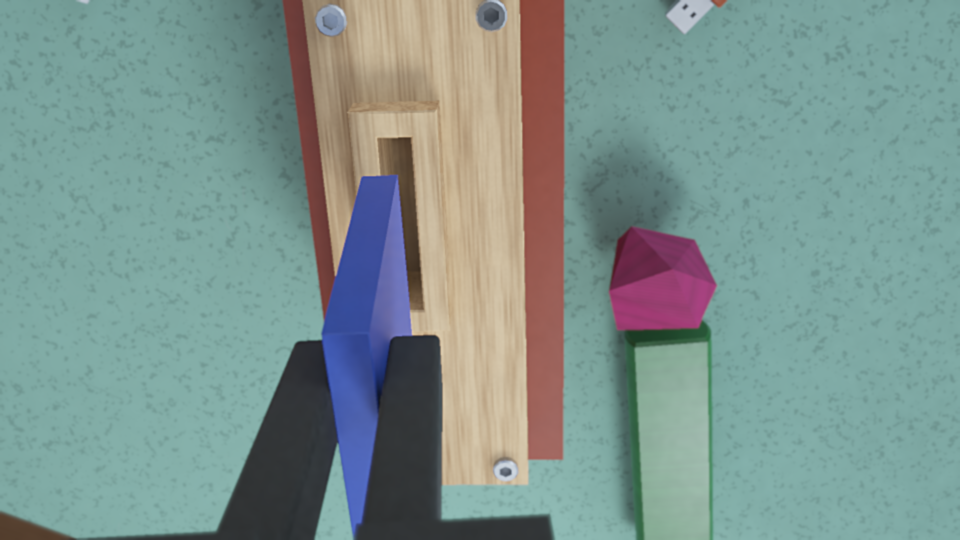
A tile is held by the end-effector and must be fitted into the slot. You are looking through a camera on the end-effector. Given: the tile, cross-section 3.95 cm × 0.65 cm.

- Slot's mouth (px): [401, 228]
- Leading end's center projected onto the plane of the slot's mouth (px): [401, 228]
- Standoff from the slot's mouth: 19.6 mm
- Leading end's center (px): [389, 268]
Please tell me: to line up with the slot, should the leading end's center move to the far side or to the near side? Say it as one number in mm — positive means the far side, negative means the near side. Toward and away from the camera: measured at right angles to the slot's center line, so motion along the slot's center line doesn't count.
0.0
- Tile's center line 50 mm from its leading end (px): [361, 441]
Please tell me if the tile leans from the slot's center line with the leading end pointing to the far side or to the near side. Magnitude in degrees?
Near side, 4 deg
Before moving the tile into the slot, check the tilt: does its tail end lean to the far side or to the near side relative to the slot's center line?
Far side
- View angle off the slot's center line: 24 deg
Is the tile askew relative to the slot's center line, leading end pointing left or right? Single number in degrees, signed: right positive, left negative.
-4
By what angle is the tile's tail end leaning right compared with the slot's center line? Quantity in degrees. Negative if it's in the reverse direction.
4
